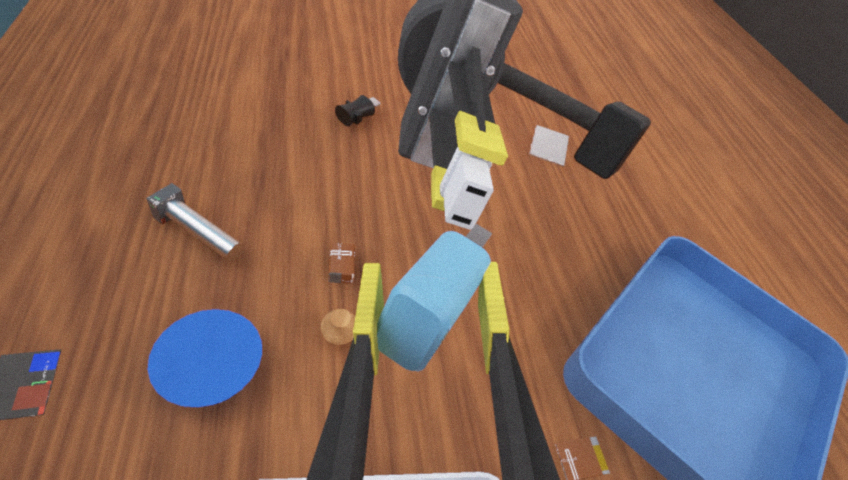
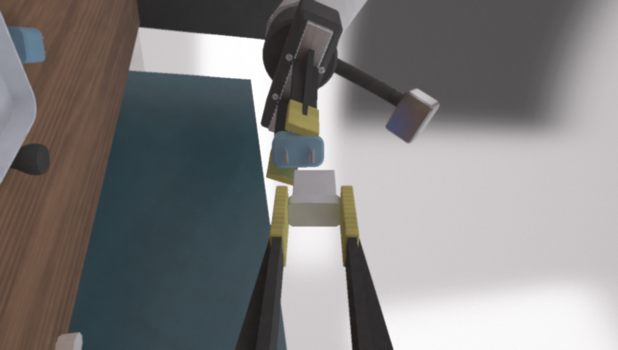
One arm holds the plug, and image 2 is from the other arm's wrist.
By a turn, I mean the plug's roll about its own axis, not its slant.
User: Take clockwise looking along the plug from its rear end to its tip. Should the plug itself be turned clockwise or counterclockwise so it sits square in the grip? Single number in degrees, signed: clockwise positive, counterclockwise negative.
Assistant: -22
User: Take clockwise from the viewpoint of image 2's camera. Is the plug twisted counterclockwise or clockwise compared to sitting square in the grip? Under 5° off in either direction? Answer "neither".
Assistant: Counterclockwise
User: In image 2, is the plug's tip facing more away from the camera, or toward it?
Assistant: Toward
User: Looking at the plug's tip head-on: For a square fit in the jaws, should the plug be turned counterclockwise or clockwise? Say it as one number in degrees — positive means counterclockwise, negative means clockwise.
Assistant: -22
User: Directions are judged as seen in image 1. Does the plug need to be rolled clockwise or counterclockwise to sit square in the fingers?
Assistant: Counterclockwise
